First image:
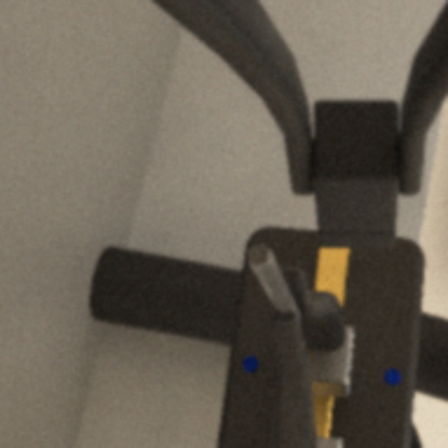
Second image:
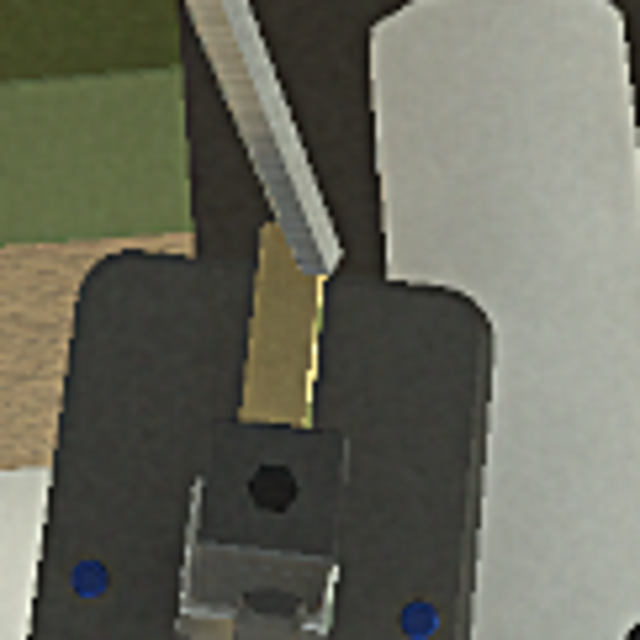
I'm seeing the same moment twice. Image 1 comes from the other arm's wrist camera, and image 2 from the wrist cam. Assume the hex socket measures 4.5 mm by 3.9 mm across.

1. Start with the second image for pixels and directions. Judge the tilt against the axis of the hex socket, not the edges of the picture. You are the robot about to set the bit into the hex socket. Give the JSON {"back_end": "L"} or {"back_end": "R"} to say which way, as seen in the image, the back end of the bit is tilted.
{"back_end": "L"}
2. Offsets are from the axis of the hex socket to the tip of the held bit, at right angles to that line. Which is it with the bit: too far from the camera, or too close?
Too far from the camera, 16 mm.
